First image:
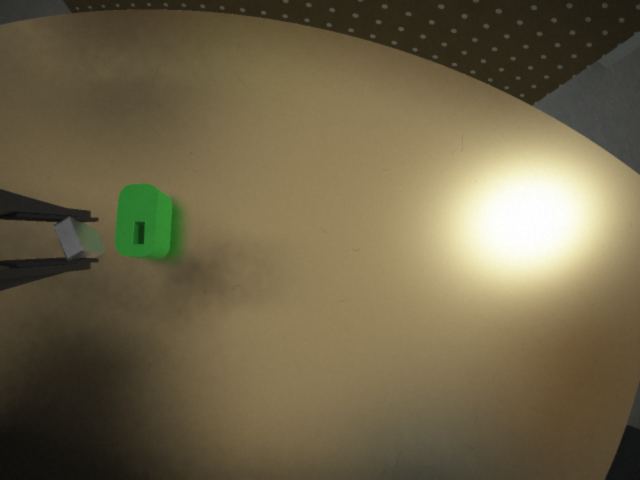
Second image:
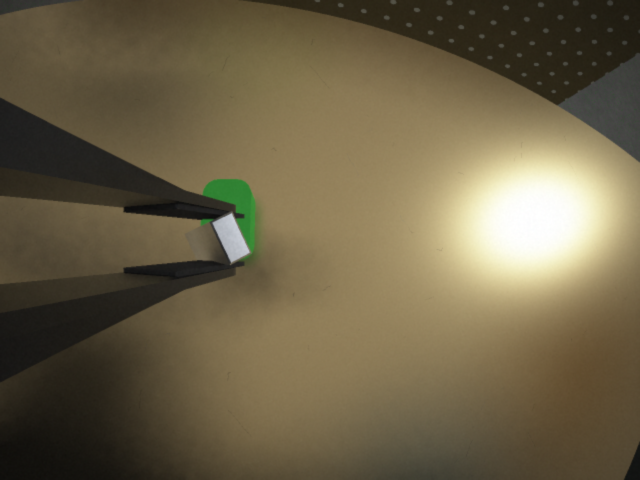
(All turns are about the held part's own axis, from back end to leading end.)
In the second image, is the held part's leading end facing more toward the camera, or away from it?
Away
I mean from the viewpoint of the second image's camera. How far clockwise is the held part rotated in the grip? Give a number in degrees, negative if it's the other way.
-26
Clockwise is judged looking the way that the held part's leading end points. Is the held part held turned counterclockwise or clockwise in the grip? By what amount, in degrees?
26° counterclockwise
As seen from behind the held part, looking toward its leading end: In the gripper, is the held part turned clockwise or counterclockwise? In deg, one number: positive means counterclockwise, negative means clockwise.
26
